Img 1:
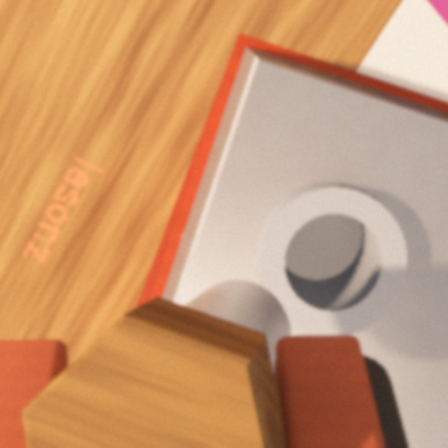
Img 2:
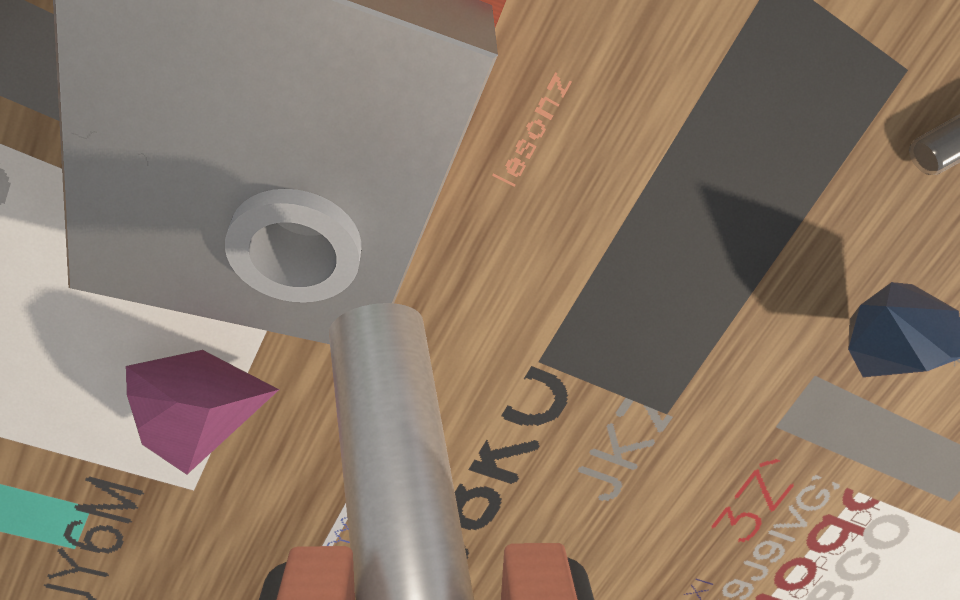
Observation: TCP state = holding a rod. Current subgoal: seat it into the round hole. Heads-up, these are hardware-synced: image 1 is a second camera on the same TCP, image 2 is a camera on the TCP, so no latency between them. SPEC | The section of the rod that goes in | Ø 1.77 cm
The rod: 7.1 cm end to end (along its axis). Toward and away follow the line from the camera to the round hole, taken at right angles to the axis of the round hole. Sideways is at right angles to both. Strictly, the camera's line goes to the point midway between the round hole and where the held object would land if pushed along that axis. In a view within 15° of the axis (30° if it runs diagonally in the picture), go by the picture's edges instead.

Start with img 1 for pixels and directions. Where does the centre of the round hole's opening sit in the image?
(333, 262)
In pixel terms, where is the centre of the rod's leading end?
(236, 336)
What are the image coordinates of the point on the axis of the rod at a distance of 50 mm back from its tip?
(187, 405)
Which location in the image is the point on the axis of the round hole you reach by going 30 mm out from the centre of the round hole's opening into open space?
(367, 321)
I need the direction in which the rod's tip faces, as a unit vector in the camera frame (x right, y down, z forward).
[0.10, 0.20, 0.97]
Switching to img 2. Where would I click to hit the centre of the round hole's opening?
(293, 256)
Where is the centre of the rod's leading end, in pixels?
(376, 328)
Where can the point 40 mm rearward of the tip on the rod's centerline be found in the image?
(407, 546)
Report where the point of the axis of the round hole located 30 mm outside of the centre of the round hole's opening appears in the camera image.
(266, 363)
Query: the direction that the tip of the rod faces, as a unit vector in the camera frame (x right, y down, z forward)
[-0.20, -0.84, 0.50]
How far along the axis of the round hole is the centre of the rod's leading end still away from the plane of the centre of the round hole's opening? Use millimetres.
24.5 mm
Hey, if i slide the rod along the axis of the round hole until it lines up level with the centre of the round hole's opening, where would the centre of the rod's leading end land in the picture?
(385, 243)
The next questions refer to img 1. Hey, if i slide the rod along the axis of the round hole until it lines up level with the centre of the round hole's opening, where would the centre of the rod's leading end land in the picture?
(227, 285)
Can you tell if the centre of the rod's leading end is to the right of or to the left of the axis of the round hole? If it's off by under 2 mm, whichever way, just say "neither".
left
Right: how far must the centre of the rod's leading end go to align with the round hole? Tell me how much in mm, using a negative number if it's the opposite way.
20.1
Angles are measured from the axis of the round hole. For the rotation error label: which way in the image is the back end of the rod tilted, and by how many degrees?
Left, 5°
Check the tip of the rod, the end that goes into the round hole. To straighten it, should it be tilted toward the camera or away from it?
Toward the camera
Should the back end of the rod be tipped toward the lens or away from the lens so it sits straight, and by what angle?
Away from the lens, 16°
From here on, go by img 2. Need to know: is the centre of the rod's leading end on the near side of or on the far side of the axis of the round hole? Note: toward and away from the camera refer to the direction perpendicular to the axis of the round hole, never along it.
near side
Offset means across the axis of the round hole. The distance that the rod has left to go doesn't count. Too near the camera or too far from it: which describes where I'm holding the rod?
Too near the camera.
